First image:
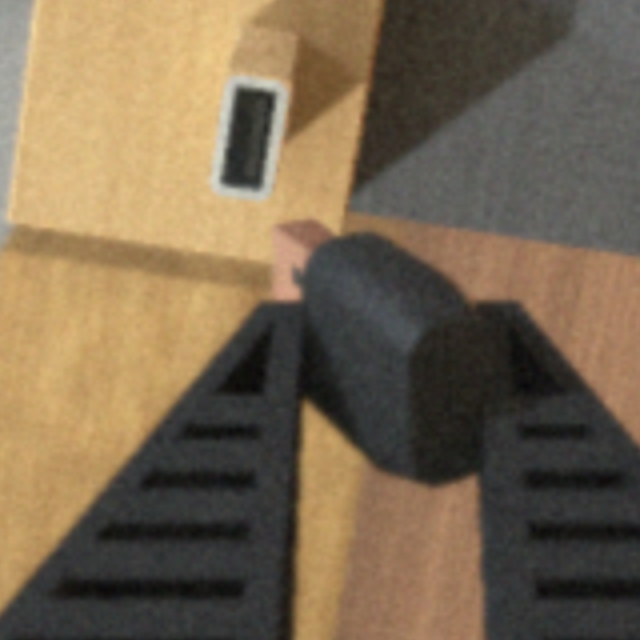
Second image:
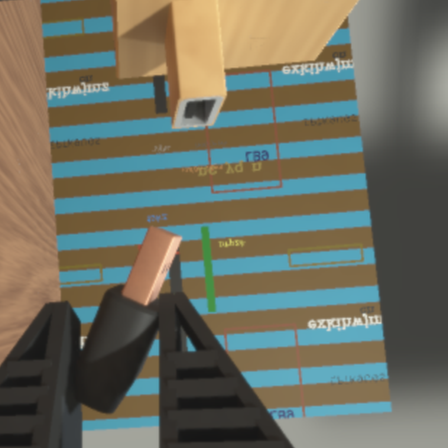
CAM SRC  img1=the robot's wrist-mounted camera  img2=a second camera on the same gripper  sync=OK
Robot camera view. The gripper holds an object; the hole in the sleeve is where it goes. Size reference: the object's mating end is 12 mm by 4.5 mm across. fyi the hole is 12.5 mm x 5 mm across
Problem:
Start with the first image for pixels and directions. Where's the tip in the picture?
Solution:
x=294, y=279

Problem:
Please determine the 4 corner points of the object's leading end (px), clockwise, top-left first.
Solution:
x=271, y=224, x=312, y=216, x=316, y=333, x=275, y=343

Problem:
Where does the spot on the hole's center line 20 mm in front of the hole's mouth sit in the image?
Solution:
x=228, y=215

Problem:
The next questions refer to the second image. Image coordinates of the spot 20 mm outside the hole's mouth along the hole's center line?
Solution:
x=207, y=224

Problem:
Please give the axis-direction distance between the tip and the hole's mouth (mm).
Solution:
21.4 mm

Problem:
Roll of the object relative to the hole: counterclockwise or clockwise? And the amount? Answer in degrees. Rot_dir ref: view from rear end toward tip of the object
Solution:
counterclockwise, 9.5 degrees

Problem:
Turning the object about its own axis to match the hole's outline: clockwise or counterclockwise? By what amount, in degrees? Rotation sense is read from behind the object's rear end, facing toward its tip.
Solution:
clockwise, 9.5 degrees

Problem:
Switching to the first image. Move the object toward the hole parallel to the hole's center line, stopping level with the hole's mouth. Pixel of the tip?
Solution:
x=306, y=189

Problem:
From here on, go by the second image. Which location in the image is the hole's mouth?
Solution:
x=197, y=113

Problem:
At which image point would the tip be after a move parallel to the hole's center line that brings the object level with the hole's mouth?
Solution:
x=156, y=106

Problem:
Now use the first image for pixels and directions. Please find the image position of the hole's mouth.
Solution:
x=248, y=138

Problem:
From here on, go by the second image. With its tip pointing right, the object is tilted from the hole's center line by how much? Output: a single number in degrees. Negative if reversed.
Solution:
27.8

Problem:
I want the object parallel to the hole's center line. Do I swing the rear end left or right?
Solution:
right

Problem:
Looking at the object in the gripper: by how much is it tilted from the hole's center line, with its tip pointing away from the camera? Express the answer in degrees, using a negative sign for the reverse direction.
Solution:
-9.0

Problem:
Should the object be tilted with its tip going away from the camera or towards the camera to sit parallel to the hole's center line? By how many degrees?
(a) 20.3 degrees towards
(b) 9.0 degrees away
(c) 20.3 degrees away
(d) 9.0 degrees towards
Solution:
b

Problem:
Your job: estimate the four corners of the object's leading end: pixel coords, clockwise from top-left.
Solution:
x=148, y=225, x=158, y=227, x=182, y=236, x=175, y=236

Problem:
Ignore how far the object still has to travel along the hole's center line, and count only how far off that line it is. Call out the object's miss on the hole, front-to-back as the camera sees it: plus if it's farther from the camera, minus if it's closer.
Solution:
-5.8 mm

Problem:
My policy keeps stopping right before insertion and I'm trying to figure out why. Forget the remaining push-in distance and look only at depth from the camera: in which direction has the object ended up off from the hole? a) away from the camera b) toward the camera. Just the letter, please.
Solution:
b

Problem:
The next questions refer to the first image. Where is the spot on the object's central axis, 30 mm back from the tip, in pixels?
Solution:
x=447, y=398

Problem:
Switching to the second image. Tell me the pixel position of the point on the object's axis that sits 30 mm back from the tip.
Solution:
x=99, y=391

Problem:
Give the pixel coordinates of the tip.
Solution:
x=166, y=231
